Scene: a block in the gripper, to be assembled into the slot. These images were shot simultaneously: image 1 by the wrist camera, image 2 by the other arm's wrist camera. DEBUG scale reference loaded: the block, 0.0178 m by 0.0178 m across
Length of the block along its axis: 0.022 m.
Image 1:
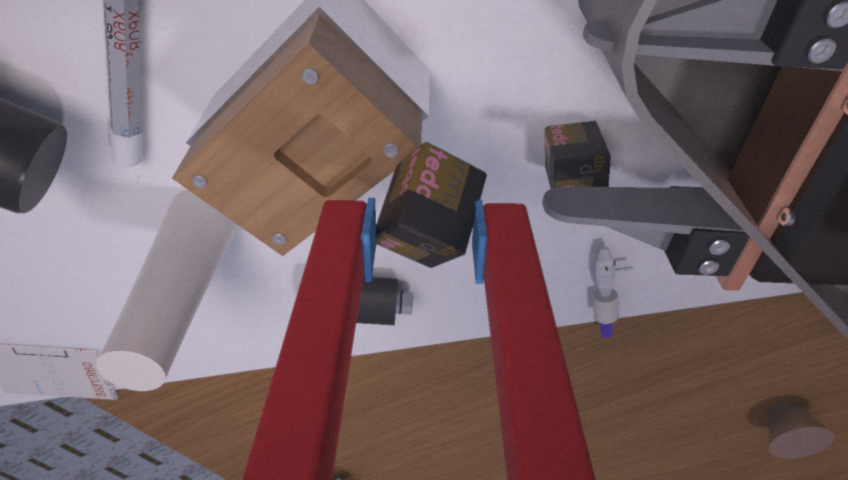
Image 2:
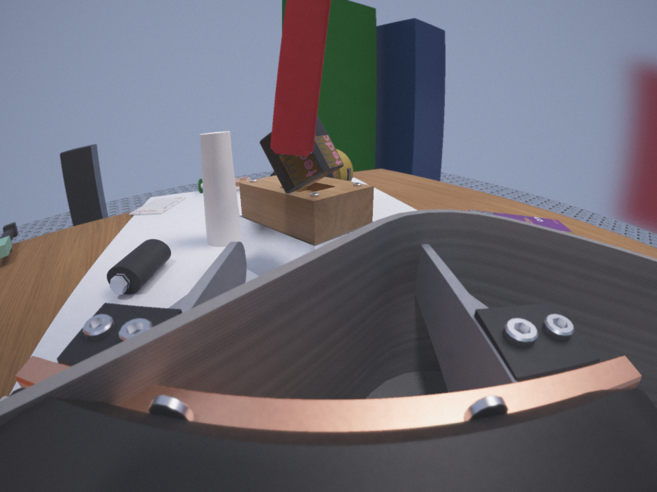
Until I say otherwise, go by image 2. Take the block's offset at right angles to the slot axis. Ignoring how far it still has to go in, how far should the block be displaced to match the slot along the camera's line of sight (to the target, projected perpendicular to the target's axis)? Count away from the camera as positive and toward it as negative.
+31 mm
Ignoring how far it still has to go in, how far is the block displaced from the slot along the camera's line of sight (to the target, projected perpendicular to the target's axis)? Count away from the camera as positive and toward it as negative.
-31 mm
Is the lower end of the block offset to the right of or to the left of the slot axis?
right
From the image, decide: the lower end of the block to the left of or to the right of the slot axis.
right
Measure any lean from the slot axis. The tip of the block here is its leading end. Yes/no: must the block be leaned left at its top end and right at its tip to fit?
no
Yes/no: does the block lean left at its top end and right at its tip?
yes
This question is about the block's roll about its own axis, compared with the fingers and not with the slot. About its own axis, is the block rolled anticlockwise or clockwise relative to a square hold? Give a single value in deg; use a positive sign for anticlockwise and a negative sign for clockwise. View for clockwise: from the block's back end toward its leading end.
-26
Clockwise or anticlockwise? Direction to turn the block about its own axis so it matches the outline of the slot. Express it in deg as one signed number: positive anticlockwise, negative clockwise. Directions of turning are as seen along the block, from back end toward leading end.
-18
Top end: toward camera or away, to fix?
toward
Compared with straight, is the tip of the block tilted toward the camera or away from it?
The tip is tilted 17° toward the camera.
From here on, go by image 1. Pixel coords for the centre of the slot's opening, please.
(322, 158)
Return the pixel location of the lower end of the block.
(440, 168)
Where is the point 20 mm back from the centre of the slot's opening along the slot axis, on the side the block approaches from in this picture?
(311, 204)
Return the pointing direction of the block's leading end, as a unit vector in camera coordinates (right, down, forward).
[0.27, -0.89, 0.36]
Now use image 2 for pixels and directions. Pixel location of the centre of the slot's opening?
(307, 186)
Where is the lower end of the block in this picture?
(316, 179)
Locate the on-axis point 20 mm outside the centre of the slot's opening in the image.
(306, 143)
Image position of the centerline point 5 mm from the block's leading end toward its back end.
(309, 167)
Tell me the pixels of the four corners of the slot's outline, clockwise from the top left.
(278, 187), (308, 180), (336, 186), (305, 193)
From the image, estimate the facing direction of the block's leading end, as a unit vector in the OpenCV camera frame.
[0.46, 0.88, 0.12]
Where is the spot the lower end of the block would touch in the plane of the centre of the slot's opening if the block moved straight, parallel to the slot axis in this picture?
(316, 204)
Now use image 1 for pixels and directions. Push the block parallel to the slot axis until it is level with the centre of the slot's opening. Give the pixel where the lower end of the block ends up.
(440, 147)
